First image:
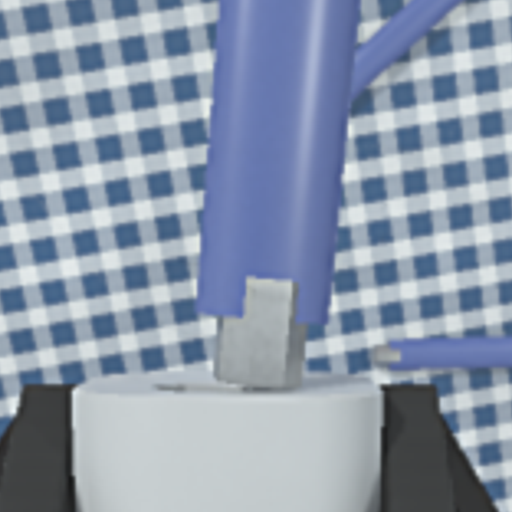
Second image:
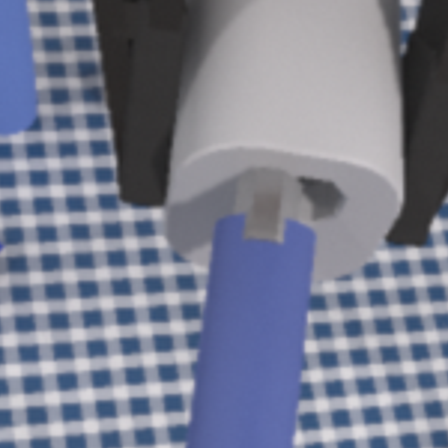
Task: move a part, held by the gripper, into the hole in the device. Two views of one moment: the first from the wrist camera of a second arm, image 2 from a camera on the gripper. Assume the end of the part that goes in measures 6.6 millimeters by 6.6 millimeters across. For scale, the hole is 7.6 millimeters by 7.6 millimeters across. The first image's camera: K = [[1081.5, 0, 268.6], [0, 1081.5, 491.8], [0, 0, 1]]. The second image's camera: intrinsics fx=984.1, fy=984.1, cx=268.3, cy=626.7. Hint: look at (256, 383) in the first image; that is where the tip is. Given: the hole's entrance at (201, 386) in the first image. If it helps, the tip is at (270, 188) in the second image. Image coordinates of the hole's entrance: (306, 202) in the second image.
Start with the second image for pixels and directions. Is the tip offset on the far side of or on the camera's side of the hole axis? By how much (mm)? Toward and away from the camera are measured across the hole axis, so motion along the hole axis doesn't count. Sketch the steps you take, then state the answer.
The second image: tip at (270, 188), hole at (306, 202)
The first image: tip at (256, 383), hole at (201, 386)
Let g be the gap along the axis, d the offset away from the second image's camera, and s the offset to the right in the second image
s ≈ -3.8 mm
In the second image it looks -1.3 mm out along the axis: 0.83 g + 0.55 d + 0.01 s = -1.3
In the first image it looks 0.2 mm out along the axis: 1.0 g + 0.09 d - 0.02 s = 0.2
Solving: g = 0.4 mm, d = -2.9 mm
=> Camera's side, 2.9 mm
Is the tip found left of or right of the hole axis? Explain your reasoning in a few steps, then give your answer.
Tip at (270, 188), hole at (306, 202)
Gap along the axis ≈ 0.4 mm
Pushed straight in, it lands at (270, 184)
Its miss has a component of 36.4 px left
Scale that way ≈ 9.45 px/mm
Offset = 36.4 / 9.45 = 3.9 mm
=> Left
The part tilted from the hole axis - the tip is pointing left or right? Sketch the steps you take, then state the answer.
Tip at (270, 188)
20 mm back along its center line: (249, 365)
If it were straight, that would be at (267, 367)
The difference has a component of 17.5 px left
At about 9.95 px/mm, that's 17.5 / 9.95 = 1.8 mm
Its back end leans asin(1.8 / 20) = 5° that way, so its tip points right
=> Right
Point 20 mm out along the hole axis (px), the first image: (198, 126)
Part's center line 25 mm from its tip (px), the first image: (286, 47)
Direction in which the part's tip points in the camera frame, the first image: [-0.09, 0.98, 0.18]
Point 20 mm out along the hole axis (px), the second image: (304, 376)
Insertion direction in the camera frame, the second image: [0.02, -0.98, 0.18]
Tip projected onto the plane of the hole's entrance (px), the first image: (256, 389)
